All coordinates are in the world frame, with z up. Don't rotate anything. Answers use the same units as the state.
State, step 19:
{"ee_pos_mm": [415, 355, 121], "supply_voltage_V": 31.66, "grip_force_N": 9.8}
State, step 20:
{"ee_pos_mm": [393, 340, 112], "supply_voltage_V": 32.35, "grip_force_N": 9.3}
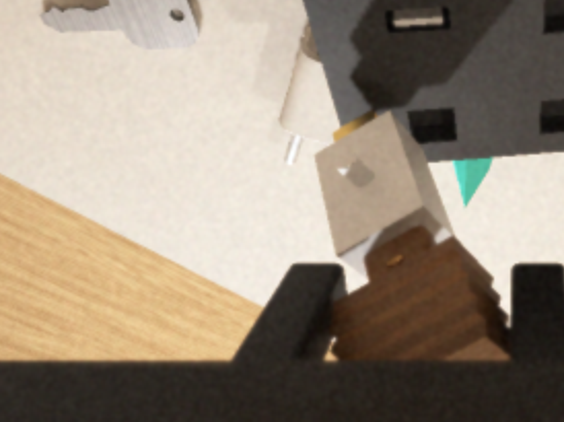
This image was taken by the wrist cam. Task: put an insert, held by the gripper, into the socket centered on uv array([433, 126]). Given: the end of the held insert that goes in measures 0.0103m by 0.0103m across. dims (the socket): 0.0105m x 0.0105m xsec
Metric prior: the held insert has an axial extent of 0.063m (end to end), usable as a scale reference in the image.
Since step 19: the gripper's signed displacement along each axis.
[-22, -15, -9]
